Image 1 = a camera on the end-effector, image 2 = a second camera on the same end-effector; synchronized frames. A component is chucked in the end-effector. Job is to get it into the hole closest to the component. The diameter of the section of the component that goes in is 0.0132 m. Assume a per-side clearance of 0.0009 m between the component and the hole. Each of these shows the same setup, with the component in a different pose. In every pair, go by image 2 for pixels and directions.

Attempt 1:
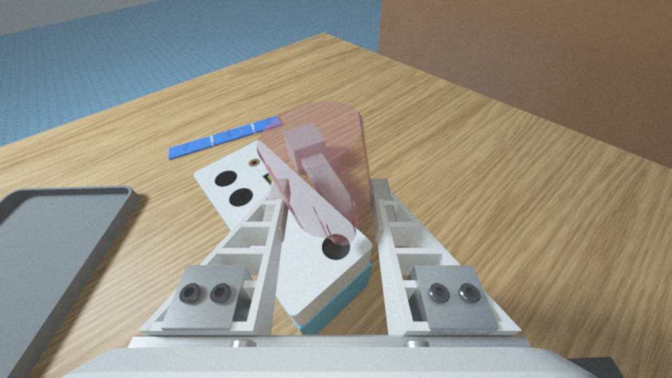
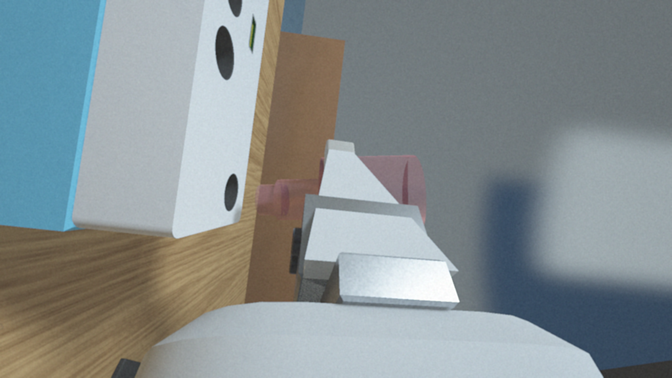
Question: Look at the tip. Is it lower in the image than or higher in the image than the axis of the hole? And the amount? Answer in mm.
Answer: Lower, 2 mm

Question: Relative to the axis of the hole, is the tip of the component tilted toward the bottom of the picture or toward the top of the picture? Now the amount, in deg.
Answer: Down, 7°

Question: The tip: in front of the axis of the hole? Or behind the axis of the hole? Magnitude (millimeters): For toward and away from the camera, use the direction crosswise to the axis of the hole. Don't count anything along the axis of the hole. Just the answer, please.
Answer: Behind, 4 mm

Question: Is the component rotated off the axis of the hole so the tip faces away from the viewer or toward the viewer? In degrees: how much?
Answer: Away, 6°
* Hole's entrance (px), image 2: (231, 192)

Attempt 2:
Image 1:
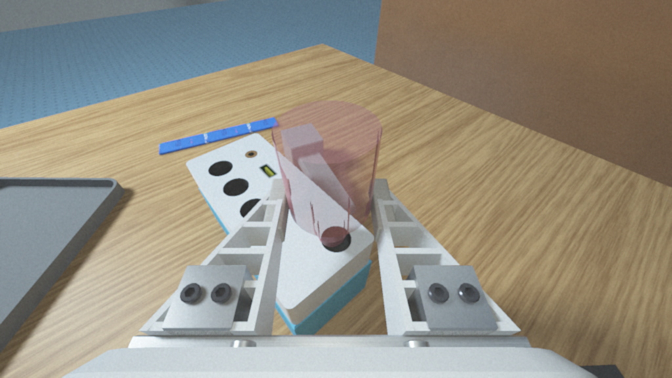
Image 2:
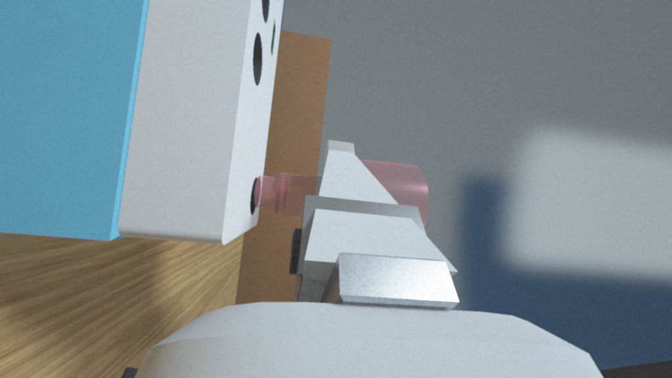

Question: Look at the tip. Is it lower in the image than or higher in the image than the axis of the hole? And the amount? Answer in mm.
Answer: Higher, 2 mm

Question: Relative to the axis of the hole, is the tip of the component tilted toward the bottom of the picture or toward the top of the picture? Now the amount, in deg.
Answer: Down, 1°

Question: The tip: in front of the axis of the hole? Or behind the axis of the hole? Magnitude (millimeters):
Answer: In front, 1 mm

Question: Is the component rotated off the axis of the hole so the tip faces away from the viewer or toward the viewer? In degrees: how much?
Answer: Away, 2°
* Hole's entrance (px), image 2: (254, 196)
